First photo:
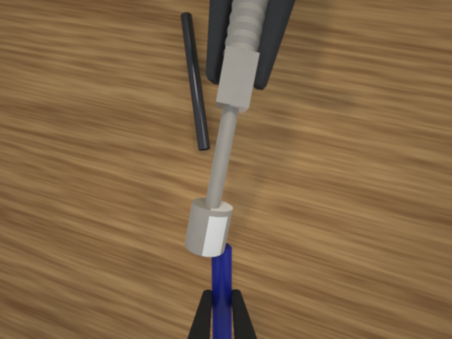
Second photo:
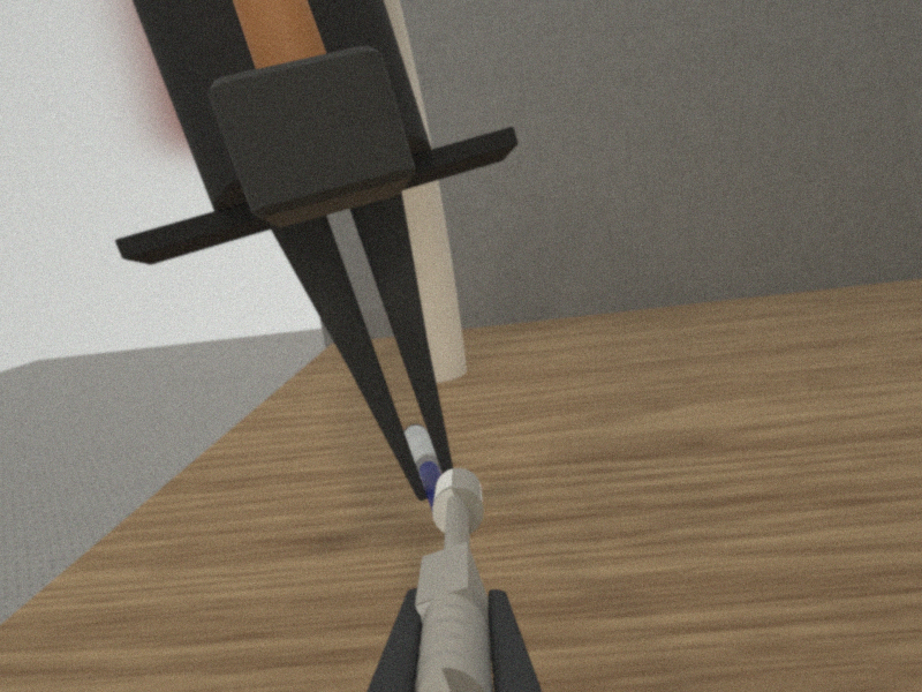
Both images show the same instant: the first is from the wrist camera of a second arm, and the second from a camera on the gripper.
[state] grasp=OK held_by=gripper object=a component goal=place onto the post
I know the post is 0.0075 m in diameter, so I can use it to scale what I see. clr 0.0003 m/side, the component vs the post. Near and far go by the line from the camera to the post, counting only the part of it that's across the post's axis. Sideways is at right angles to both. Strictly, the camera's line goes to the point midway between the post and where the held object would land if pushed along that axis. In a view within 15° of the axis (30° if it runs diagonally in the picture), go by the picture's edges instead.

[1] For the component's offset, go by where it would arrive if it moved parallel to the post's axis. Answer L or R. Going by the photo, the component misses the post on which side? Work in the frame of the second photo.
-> R
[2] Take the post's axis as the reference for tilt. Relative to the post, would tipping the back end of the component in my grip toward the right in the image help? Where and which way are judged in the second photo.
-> Yes
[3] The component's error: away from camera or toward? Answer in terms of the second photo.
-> Toward the camera.
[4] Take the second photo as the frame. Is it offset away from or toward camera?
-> Toward
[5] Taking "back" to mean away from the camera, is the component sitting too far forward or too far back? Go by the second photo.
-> too far forward
